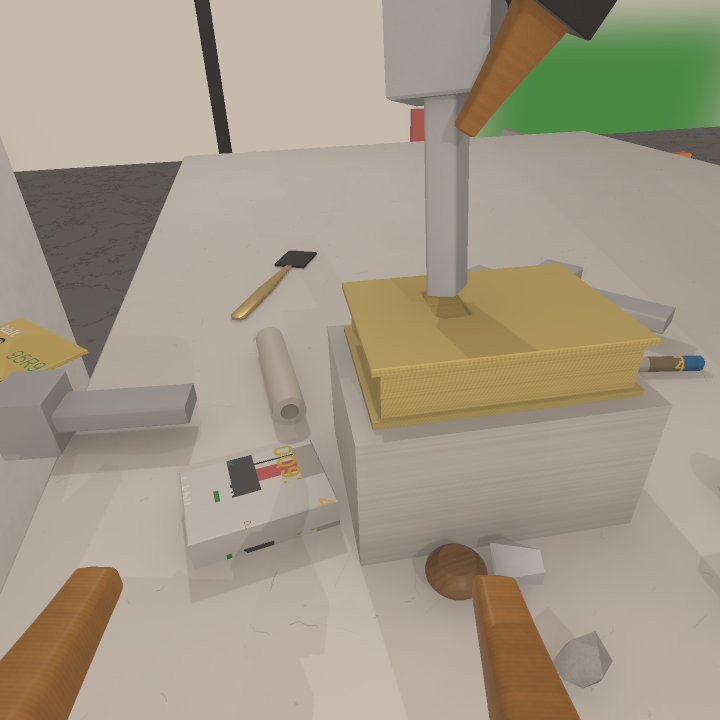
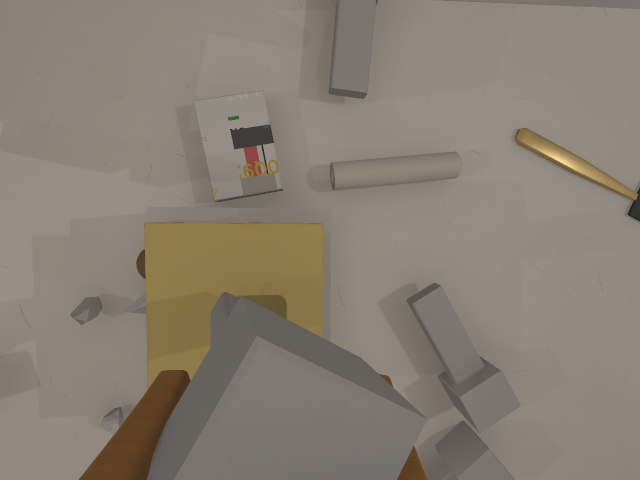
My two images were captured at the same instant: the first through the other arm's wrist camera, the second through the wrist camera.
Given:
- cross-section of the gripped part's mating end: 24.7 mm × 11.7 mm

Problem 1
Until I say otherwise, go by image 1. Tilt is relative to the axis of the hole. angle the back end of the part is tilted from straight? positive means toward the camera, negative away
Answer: -10°
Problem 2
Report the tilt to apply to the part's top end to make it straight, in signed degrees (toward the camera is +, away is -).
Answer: +10°
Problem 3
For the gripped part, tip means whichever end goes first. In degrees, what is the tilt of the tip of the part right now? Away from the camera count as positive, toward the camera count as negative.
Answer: -10°
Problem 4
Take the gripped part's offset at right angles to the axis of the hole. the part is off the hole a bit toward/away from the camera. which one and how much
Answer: toward, 5 mm
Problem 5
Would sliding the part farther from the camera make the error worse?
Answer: No
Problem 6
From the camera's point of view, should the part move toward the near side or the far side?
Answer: Toward the far side.
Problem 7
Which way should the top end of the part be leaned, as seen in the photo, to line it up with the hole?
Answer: Right
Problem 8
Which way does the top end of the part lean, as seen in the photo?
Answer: Left
